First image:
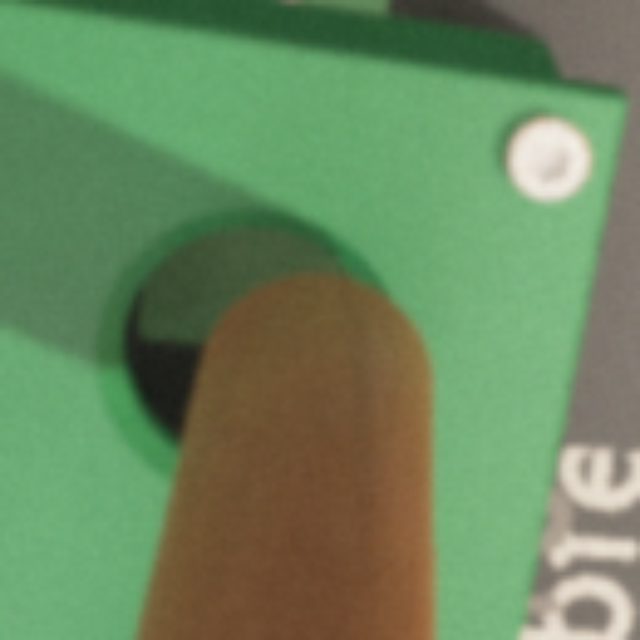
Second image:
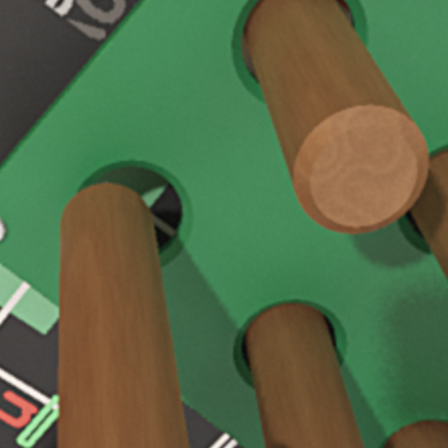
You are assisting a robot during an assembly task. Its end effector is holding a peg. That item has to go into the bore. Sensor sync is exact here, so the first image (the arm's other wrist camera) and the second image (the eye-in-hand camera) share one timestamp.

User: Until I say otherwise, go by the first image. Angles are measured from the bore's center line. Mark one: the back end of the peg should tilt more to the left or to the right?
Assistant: right
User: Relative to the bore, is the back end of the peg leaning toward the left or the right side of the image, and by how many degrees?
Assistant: Toward the left side, 2 degrees
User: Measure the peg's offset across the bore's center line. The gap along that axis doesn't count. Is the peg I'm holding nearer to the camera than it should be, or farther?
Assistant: It's nearer than it should be.
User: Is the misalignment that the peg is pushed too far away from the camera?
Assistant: No
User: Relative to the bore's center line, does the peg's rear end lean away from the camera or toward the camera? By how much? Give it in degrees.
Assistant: 1 degree away
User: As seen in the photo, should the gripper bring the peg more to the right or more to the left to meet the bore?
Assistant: It should bring it more to the left.
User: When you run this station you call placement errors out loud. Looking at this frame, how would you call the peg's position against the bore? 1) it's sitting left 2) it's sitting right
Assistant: 2
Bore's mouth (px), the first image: [249, 359]
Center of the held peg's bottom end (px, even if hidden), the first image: [317, 377]
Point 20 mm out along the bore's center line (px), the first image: [244, 439]
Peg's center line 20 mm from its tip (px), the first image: [306, 468]
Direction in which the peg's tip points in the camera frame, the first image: [0.03, -0.36, 0.93]
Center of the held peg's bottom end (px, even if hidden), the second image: [106, 223]
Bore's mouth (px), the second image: [131, 219]
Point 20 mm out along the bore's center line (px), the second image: [131, 264]
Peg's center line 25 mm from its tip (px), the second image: [110, 283]
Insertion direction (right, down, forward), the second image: [0.00, -0.57, 0.82]
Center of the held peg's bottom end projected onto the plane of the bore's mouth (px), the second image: [106, 208]
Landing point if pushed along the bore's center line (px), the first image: [317, 350]
